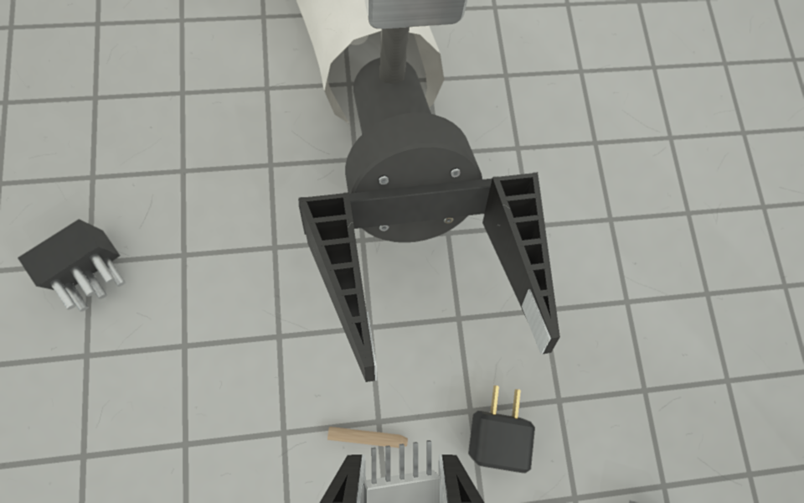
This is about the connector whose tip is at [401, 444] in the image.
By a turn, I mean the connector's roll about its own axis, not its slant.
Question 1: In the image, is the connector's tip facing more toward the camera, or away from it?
toward
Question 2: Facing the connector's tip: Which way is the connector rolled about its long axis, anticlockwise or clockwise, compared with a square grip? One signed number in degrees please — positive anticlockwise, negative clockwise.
17
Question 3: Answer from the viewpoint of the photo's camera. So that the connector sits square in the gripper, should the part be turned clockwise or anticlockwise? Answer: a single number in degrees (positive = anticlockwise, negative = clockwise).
-17
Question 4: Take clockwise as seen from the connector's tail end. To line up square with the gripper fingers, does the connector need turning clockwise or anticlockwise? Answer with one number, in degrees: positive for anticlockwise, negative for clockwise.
17
